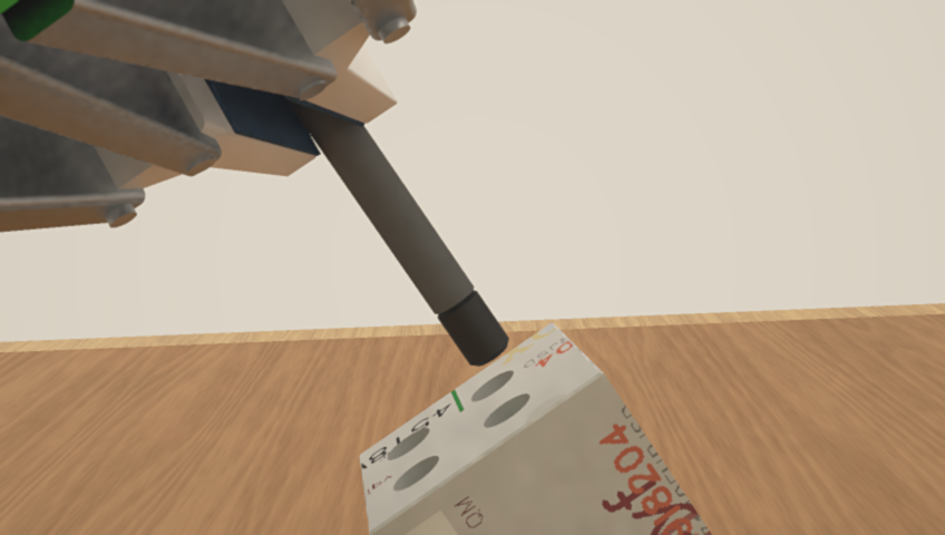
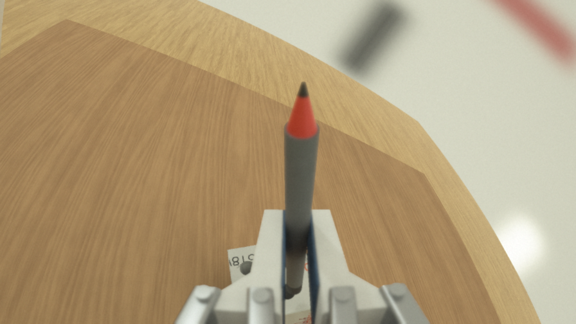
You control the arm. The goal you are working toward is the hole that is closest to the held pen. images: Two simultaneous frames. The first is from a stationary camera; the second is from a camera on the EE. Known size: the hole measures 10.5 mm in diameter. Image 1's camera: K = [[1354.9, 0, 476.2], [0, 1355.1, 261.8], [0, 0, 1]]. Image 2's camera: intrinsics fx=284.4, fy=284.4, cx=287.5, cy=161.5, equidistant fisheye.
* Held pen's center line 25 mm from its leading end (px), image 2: (294,271)
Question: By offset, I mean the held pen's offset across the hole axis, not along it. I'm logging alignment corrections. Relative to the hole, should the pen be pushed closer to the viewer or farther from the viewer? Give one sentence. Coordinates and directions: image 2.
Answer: It should be pushed farther from the viewer.
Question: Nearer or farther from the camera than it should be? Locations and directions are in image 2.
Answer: nearer
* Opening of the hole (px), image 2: (286,291)
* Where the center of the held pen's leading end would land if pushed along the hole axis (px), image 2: (293,294)
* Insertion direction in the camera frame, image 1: [0.55, 0.81, 0.18]
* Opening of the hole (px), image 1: (506,410)
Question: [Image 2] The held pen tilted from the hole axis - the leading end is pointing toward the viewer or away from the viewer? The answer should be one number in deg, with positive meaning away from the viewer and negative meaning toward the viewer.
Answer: 0
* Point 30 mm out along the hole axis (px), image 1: (417,281)
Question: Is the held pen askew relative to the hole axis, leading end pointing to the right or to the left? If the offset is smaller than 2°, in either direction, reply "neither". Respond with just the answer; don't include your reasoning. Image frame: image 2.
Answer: neither
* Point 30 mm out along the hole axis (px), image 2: (286,273)
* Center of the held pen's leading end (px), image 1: (492,355)
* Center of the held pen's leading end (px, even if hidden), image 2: (294,288)
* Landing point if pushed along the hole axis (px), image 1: (524,402)
